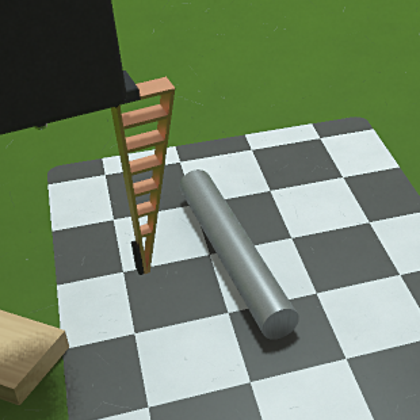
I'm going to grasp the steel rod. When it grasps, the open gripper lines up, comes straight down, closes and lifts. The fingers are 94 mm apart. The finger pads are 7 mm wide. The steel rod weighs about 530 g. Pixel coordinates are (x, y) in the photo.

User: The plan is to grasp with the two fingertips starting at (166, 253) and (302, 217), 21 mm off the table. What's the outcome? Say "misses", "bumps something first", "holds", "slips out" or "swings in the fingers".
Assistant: slips out
